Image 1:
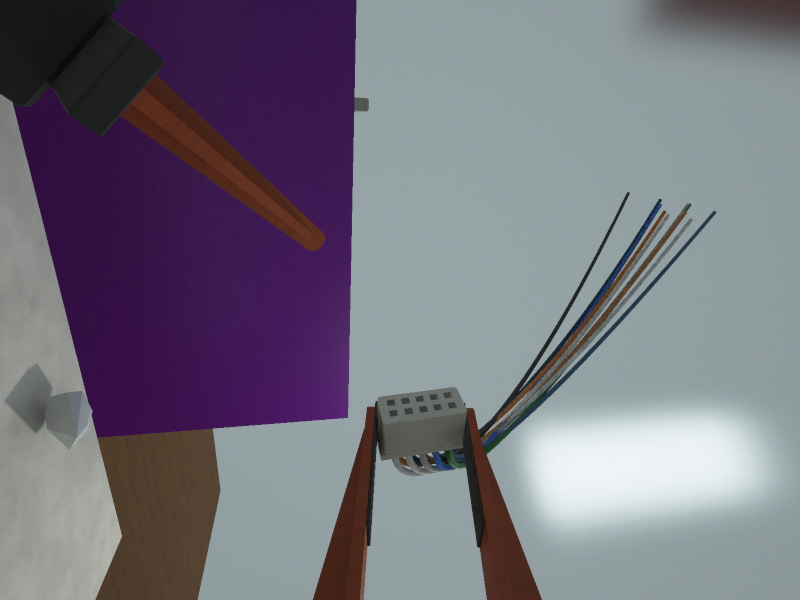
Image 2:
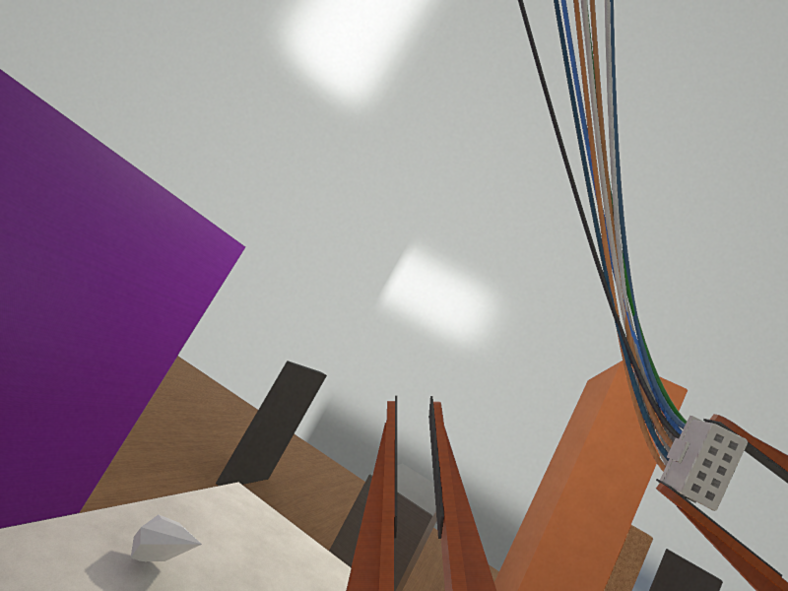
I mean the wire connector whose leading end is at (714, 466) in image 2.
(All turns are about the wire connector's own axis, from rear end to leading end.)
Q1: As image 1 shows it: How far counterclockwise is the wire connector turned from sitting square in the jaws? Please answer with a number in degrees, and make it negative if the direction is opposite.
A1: 11.7

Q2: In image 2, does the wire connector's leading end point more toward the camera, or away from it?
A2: Toward
